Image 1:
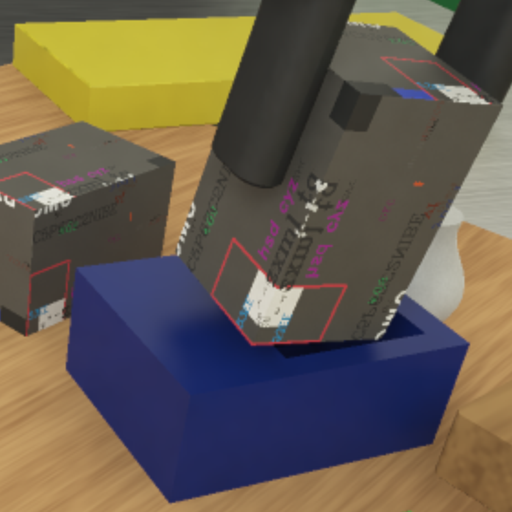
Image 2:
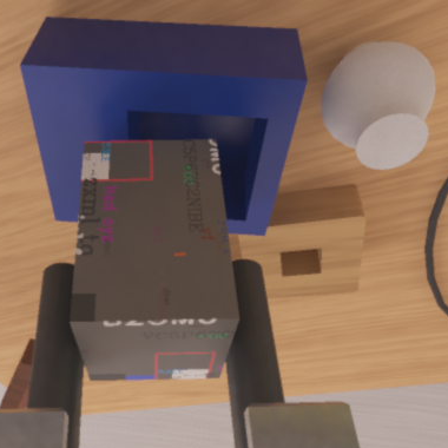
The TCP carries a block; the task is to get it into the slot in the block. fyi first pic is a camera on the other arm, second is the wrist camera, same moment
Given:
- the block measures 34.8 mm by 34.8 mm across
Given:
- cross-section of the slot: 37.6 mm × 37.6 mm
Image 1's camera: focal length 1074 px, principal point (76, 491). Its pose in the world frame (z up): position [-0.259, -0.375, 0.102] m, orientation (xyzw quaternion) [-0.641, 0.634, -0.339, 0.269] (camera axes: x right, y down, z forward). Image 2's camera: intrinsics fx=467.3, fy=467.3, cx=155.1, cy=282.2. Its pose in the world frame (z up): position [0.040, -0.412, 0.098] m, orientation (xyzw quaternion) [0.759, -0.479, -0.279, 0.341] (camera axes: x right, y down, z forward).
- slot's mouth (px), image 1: (309, 304)
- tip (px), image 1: (276, 295)
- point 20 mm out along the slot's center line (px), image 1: (330, 222)
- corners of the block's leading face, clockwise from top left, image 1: (174, 252), (298, 251), (381, 338), (251, 345)
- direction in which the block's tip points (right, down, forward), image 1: [-0.24, 0.72, 0.65]
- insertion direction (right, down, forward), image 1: [-0.09, 0.77, 0.63]
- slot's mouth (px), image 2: (192, 171)
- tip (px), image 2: (150, 186)
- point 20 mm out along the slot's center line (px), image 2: (188, 218)
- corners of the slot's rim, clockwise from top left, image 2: (126, 110), (268, 118), (246, 221), (131, 212)
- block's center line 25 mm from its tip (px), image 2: (152, 255)
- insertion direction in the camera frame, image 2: [0.10, -0.79, 0.61]
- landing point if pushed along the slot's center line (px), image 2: (152, 174)
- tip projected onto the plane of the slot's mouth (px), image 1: (271, 316)
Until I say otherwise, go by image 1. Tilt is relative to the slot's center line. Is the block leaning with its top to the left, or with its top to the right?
Top to the right
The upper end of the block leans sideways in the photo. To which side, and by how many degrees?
Right, 9°
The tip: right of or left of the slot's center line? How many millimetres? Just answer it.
8 mm left
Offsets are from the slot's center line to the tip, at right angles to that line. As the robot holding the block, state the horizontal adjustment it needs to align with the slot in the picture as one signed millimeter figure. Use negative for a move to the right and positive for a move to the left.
-8 mm
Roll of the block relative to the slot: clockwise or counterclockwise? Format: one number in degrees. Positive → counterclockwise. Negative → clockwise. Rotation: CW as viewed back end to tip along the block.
0
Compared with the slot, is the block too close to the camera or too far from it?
Too close
